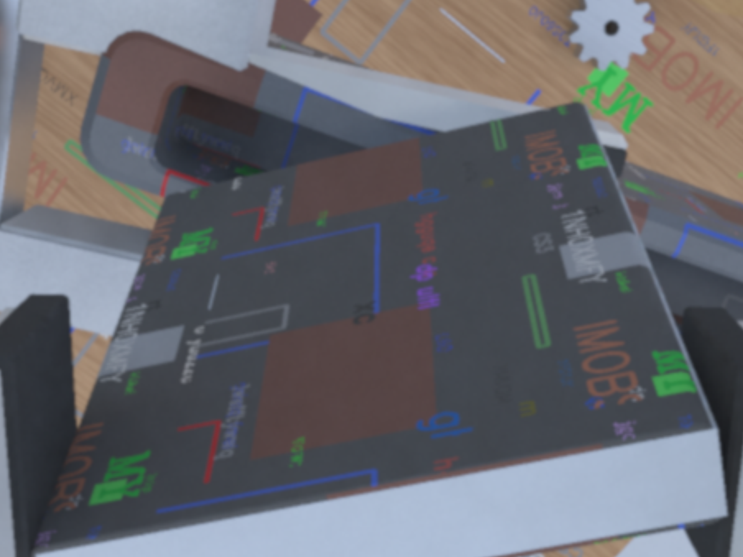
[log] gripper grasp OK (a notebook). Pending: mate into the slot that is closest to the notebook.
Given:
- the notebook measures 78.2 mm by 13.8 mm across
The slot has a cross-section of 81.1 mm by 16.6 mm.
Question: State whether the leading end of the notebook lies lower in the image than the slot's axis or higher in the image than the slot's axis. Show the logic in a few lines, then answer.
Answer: Leading end at x=375, y=183, slot at x=361, y=193
Gap along the axis ≈ 13.5 mm
Pushed straight in, it lands at x=376, y=171
Its miss has a component of 21.8 px toward the top of the picture
Scale that way ≈ 5.19 px/mm
Offset = 21.8 / 5.19 = 4.2 mm
=> higher

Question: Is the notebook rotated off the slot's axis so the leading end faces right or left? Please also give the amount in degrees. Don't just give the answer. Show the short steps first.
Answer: Leading end at x=375, y=183
50 mm back along its center line: x=373, y=312
If it were straight, that would be at x=374, y=243
The difference has a component of 0.1 px left
At about 6.82 px/mm, that's 0.1 / 6.82 = 0.0 mm
Its tail end leans asin(0.0 / 50) = 0° that way
=> 0 degrees

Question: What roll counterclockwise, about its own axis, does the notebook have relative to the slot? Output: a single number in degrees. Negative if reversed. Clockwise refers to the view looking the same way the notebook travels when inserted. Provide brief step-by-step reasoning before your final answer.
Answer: Across its leading end, its midline runs from x=171, y=229 to x=590, y=135
Matched to the slot, that would run from x=168, y=114 to x=573, y=249
So it's rolled about 33° counterclockwise
=> 33

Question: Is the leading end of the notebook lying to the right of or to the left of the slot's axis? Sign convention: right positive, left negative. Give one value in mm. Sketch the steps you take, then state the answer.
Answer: Leading end at x=375, y=183, slot at x=361, y=193
Gap along the axis ≈ 13.5 mm
Pushed straight in, it lands at x=376, y=171
Its miss has a component of 14.8 px right
Scale that way ≈ 5.2 px/mm
Offset = 14.8 / 5.2 = 2.8 mm
=> 2.8

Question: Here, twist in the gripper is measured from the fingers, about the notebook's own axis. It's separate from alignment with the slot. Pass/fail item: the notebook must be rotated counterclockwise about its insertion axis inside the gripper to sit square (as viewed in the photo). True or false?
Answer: False

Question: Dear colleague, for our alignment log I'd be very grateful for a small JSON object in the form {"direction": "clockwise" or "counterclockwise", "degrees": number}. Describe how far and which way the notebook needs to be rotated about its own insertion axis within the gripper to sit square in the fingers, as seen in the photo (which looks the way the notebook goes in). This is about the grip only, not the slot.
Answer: {"direction": "clockwise", "degrees": 14}

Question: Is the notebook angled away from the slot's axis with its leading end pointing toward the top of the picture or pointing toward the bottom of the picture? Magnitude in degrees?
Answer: 12 degrees up

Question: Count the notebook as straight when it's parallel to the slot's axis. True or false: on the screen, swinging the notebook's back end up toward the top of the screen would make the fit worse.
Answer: False
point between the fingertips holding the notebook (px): x=372, y=396
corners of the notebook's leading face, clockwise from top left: x=160, y=195, x=585, y=98, x=596, y=171, x=183, y=261
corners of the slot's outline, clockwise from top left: x=173, y=80, x=573, y=222, x=540, y=300, x=148, y=163
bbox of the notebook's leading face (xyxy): [160, 98, 596, 261]
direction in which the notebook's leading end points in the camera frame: [0.03, -0.52, 0.85]
